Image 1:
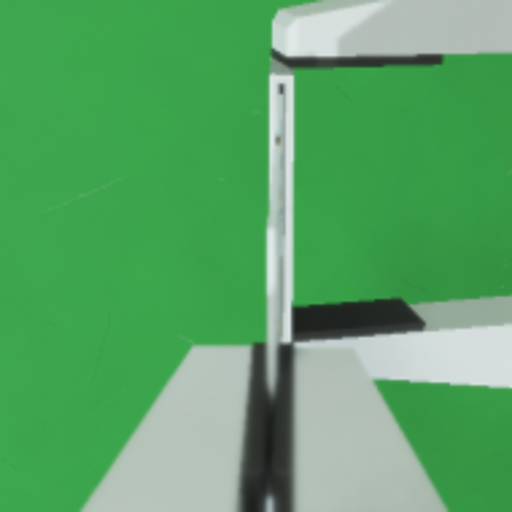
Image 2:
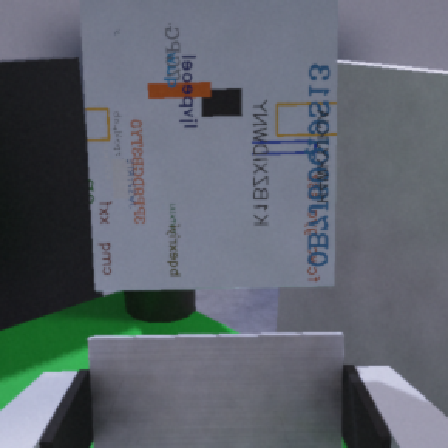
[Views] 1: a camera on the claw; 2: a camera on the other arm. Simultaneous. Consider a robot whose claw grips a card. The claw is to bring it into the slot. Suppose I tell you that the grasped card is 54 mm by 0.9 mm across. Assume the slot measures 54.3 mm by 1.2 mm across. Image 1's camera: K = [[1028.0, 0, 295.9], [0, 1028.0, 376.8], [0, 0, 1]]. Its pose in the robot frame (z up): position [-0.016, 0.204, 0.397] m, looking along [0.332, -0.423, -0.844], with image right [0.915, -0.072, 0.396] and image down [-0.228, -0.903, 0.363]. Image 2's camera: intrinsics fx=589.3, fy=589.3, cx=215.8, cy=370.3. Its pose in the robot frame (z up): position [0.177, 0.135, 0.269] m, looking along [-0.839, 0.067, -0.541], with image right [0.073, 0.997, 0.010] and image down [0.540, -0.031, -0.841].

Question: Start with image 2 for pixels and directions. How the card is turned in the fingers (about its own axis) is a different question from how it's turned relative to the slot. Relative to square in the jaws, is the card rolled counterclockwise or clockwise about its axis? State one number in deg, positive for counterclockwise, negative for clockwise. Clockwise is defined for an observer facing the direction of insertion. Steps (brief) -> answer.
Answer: Across its tip, its midline runs from [101, 291] to [327, 286]
Square in the fingers, that would run from [101, 291] to [327, 286]
So it's rolled about 0°
Final answer: 0
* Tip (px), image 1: [280, 233]
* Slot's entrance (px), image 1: [280, 218]
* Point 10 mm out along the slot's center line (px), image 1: [280, 232]
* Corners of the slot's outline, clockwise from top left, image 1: [278, 90], [284, 90], [283, 333], [277, 333]
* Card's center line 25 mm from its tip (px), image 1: [278, 275]
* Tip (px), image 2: [214, 288]
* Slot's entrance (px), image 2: [215, 335]
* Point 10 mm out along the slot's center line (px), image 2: [214, 291]
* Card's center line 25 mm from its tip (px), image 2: [212, 173]
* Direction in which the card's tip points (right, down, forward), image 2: [0.02, 0.99, 0.17]
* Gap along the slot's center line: 10.5 mm
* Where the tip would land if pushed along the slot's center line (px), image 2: [215, 335]
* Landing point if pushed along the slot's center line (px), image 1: [280, 218]

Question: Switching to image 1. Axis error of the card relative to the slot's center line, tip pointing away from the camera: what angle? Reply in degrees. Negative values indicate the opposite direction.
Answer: 0
